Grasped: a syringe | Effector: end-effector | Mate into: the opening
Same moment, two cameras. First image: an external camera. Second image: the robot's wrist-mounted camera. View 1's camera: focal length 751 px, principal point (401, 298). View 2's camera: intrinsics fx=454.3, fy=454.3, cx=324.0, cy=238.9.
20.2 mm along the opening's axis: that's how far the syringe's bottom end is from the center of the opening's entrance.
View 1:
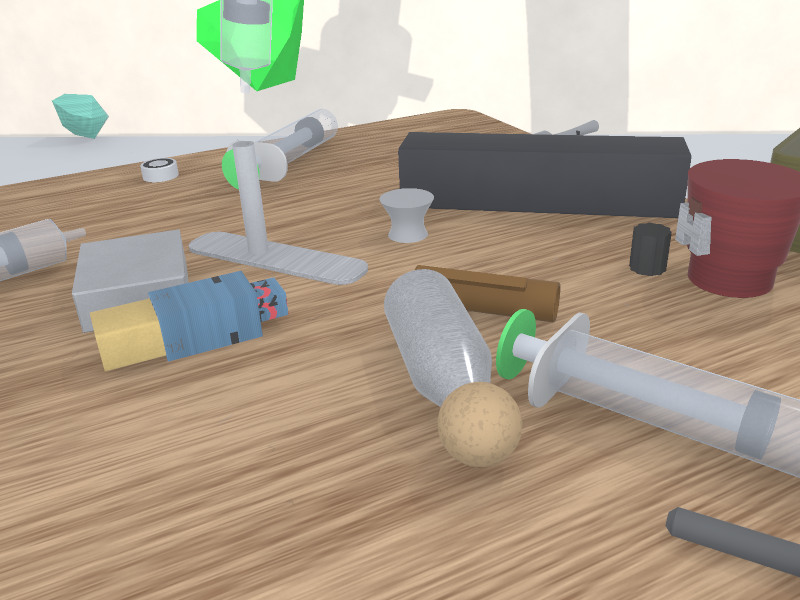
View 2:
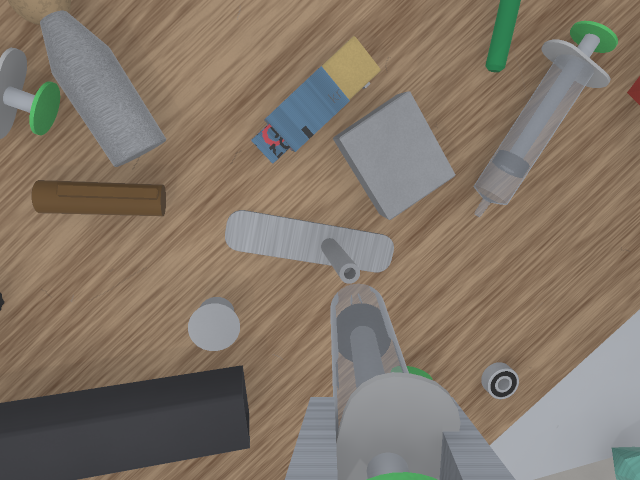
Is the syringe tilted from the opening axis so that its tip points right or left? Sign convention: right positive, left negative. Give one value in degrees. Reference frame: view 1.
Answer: -9
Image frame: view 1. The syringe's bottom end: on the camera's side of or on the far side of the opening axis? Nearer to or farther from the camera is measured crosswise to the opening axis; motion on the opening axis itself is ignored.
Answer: far side
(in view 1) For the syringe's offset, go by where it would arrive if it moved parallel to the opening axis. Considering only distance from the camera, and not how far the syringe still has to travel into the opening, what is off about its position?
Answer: It is too far from the camera
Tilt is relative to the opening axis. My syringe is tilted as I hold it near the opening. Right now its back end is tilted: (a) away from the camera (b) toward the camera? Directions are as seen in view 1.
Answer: b
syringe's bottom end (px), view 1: (245, 91)
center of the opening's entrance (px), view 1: (243, 143)
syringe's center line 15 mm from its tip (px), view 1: (245, 52)
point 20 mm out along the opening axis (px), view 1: (236, 93)
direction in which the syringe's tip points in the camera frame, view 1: [-0.13, 0.85, 0.51]
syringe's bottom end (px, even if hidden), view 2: (355, 297)
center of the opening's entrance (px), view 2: (349, 273)
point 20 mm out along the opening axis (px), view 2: (361, 289)
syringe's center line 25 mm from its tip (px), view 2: (360, 325)
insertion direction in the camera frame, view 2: [-0.17, -0.22, 0.96]
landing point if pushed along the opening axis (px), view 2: (343, 280)
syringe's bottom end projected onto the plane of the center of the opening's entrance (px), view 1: (251, 142)
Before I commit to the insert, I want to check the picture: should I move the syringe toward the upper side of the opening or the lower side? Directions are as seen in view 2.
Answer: Move it toward the upper side in the picture.
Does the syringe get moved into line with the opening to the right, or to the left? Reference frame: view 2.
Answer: right
